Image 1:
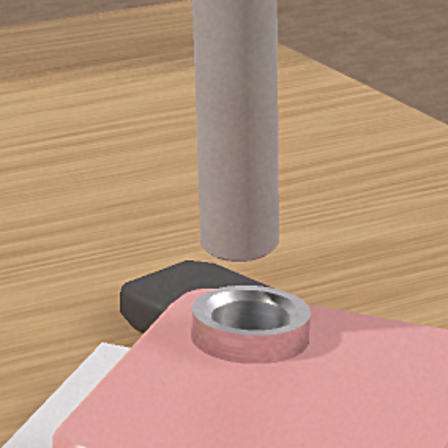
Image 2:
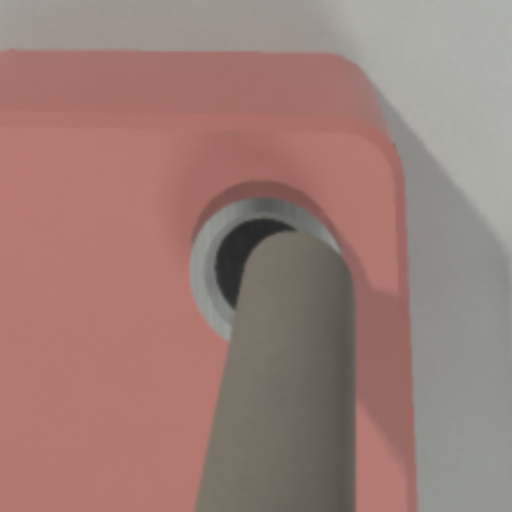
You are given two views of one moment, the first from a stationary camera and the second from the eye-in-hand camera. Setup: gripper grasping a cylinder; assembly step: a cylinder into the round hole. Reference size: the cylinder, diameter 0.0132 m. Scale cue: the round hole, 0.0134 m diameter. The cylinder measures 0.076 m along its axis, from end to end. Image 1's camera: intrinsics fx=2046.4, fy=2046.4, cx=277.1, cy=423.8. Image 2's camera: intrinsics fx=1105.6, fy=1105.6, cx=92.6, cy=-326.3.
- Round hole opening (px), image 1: [251, 309]
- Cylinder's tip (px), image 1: [239, 245]
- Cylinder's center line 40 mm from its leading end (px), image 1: [235, 18]
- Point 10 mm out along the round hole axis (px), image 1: [254, 254]
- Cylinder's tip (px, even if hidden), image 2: [298, 285]
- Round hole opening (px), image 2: [266, 276]
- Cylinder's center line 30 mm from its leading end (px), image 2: [283, 436]
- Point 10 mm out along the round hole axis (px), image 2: [269, 318]
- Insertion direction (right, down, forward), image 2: [0.13, 0.04, 0.99]
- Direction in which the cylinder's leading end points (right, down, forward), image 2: [0.23, 0.07, 0.97]
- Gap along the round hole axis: 9.5 mm
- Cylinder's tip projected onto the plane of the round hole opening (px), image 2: [294, 247]
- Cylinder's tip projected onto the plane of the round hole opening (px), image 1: [237, 297]
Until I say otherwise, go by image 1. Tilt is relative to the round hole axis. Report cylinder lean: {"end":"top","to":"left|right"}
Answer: {"end":"top","to":"left"}
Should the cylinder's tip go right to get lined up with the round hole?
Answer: Yes
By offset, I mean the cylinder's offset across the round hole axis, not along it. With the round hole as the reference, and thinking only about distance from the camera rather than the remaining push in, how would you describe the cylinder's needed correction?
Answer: Closer to the camera
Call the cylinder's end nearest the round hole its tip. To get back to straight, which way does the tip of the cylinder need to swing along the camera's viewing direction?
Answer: Toward the camera
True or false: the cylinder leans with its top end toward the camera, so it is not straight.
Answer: True
